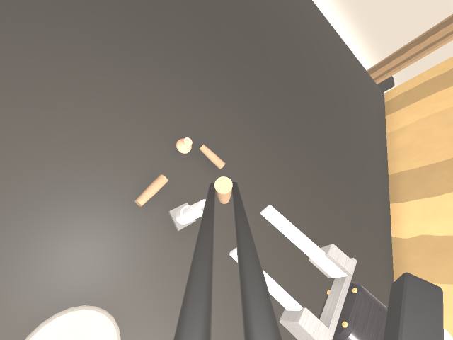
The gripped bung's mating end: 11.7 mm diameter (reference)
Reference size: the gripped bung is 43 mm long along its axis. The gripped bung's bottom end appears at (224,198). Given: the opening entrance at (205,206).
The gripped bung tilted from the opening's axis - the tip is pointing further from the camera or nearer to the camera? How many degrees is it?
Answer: 31° further
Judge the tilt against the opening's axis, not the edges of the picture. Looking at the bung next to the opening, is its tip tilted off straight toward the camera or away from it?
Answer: Its tip is tilted off away from the camera.
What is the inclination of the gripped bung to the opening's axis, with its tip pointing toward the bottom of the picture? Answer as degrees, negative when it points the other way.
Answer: 12
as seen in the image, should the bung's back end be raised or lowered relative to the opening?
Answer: it should be lowered.
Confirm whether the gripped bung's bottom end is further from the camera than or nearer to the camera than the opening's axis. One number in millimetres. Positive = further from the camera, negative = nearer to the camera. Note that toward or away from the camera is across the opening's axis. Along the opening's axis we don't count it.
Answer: 0.0
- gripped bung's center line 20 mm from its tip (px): (223,193)
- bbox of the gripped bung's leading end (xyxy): [218, 193, 229, 203]
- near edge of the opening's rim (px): (200,208)
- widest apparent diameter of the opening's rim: 12 px
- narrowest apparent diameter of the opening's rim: 10 px
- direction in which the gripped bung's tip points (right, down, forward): [0.00, 0.34, 0.94]
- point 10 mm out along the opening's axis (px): (210,205)
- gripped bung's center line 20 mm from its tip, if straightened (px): (237,193)
